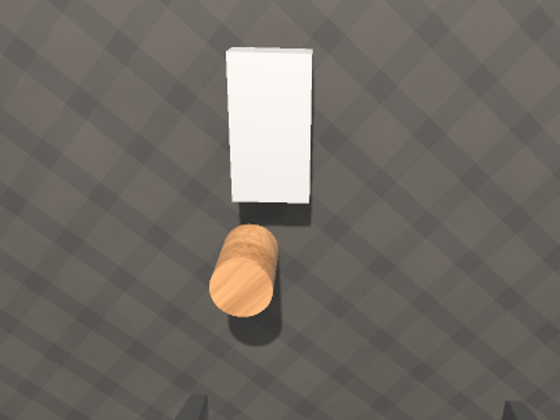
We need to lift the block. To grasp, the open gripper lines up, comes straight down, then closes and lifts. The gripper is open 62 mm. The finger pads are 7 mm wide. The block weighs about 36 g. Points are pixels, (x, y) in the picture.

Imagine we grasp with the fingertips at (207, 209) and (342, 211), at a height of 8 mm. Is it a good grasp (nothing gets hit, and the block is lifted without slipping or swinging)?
No.
